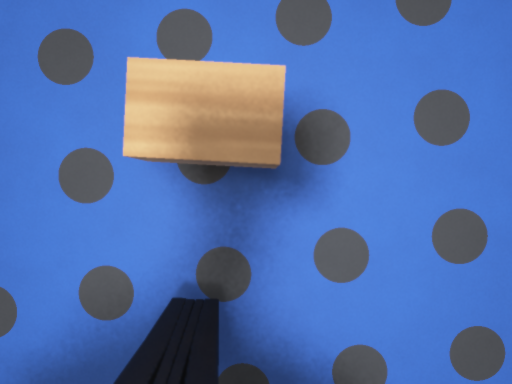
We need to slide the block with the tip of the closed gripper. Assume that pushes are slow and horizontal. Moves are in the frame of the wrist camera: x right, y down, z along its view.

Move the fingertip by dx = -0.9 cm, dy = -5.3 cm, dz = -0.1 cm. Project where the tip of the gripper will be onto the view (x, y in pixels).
(163, 140)

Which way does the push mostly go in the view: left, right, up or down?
up

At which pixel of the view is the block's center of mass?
(209, 118)

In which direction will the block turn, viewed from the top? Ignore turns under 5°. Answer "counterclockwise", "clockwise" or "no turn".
clockwise

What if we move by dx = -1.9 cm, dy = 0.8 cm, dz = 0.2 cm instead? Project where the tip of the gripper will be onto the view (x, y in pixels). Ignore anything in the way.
(133, 342)

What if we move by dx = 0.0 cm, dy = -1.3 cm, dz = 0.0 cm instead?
(195, 275)

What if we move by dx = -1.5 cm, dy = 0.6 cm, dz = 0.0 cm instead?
(144, 340)
